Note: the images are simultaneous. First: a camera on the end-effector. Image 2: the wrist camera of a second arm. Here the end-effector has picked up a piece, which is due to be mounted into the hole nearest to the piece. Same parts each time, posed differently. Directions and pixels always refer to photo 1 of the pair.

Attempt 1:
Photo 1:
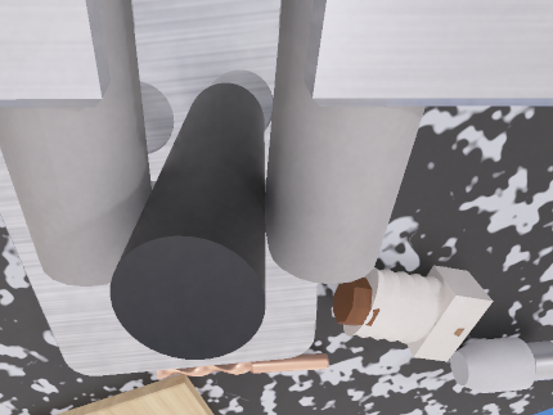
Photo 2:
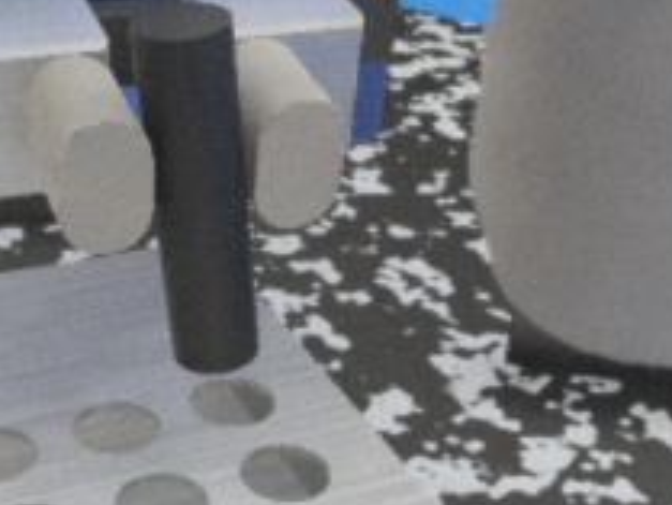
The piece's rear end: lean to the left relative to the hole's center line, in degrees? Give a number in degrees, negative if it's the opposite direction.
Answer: 7
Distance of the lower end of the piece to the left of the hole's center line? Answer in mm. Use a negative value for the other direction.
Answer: 3
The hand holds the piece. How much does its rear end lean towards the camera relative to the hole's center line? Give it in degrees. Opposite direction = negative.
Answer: 2
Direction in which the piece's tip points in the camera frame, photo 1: [0.08, -0.62, 0.78]
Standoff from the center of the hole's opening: 11 mm

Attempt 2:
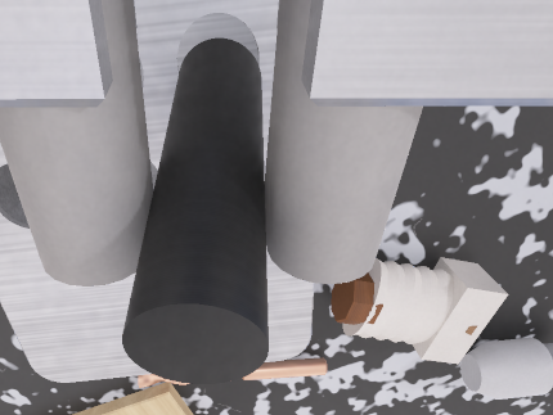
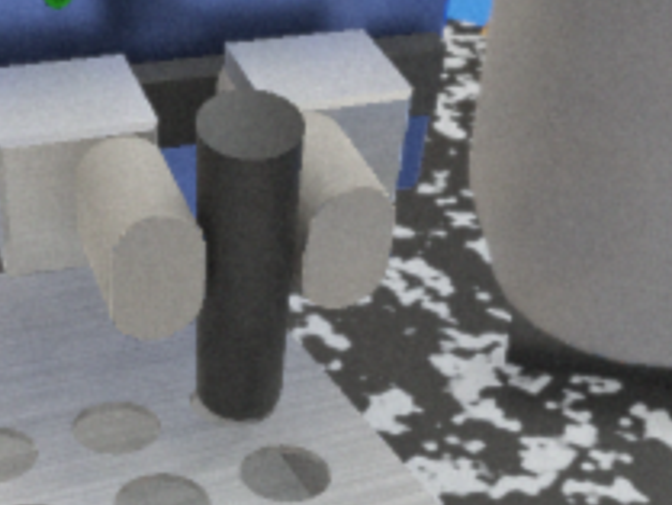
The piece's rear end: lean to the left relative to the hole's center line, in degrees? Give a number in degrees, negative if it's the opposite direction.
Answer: 6
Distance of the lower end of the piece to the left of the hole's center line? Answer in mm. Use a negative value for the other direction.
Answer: 0
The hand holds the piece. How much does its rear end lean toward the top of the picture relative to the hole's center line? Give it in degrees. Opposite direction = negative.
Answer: -15
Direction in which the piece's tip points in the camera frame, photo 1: [0.05, -0.79, 0.61]
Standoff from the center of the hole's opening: 5 mm

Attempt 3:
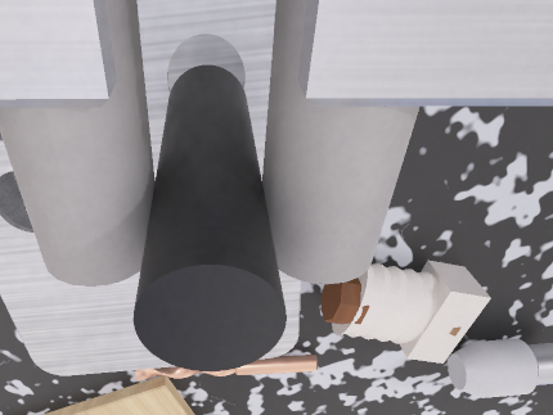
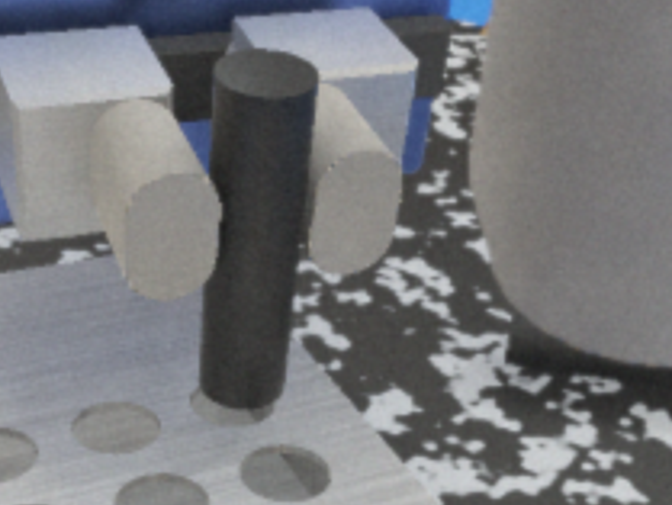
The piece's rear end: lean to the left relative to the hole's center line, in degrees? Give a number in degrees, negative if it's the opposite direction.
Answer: 1
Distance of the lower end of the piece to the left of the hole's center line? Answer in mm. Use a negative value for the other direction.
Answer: 0
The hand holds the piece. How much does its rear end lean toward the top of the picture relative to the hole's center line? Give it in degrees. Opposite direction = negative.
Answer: -6
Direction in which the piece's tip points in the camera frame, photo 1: [-0.02, -0.70, 0.72]
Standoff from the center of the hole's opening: 6 mm
